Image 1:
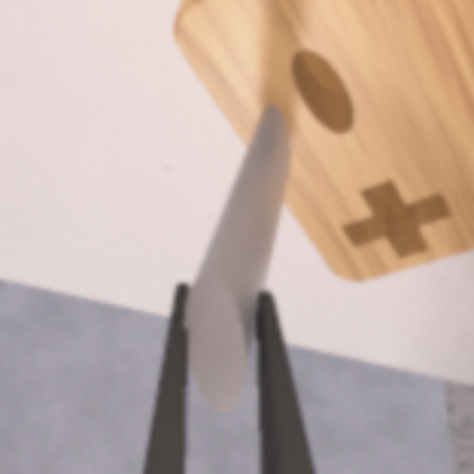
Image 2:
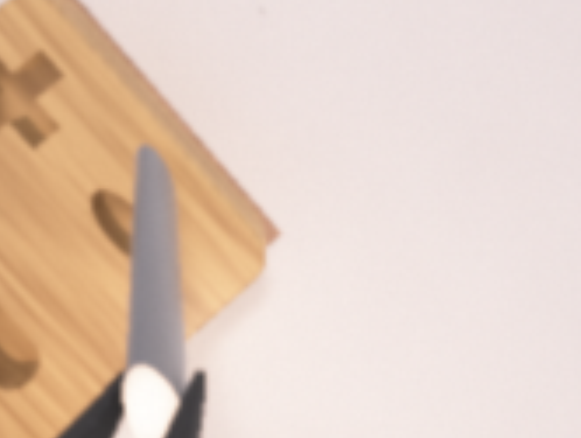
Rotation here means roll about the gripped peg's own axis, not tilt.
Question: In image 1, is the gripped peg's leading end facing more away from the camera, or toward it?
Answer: away
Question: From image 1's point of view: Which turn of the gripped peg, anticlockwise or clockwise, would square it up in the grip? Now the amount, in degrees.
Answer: clockwise, 14°
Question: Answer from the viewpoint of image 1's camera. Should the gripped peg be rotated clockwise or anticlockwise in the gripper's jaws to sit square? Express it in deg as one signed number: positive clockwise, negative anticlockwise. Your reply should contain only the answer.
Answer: 14
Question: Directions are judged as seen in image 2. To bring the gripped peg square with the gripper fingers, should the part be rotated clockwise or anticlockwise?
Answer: clockwise
